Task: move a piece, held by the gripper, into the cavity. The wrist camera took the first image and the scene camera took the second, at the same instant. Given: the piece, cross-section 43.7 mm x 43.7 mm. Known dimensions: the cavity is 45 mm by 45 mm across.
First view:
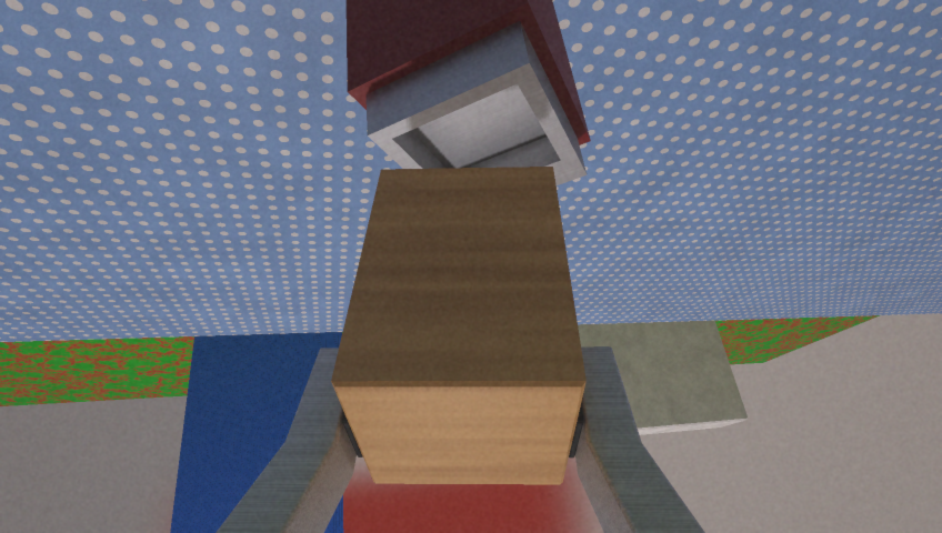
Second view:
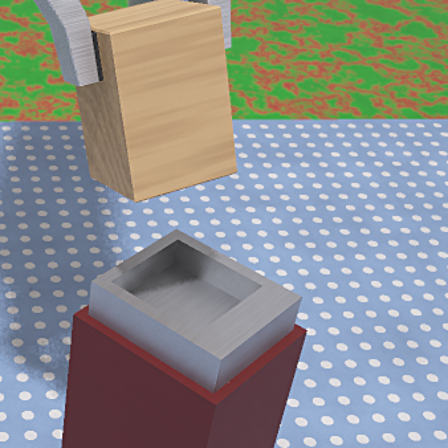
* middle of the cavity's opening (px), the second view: x=187, y=283

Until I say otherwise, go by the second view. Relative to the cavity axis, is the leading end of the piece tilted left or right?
right

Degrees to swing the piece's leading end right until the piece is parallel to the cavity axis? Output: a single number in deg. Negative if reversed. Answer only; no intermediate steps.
-15.6
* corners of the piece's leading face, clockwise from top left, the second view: x=92, y=178, x=184, y=152, x=234, y=173, x=136, y=203
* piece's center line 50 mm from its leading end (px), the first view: x=464, y=384
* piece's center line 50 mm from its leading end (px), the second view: x=144, y=49
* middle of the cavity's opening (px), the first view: x=481, y=150

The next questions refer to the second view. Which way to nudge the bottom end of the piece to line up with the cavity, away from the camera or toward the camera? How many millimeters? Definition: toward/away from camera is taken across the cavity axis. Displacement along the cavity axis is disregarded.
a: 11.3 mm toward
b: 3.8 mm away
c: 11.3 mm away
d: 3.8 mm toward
a
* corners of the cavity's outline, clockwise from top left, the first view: x=391, y=138, x=517, y=83, x=560, y=160, x=454, y=199

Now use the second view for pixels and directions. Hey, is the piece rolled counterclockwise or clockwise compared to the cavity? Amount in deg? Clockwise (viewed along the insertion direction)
clockwise, 25.0°

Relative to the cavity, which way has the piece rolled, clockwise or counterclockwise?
clockwise
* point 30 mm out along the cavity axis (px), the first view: x=492, y=223
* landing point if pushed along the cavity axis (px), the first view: x=454, y=115

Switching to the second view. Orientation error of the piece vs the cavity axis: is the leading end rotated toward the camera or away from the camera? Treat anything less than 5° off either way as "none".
toward

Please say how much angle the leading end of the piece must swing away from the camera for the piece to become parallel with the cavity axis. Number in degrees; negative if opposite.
11.9
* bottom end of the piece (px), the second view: x=161, y=176
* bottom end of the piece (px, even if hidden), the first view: x=469, y=229
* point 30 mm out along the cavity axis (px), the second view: x=198, y=223
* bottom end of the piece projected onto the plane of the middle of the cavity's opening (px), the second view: x=149, y=261
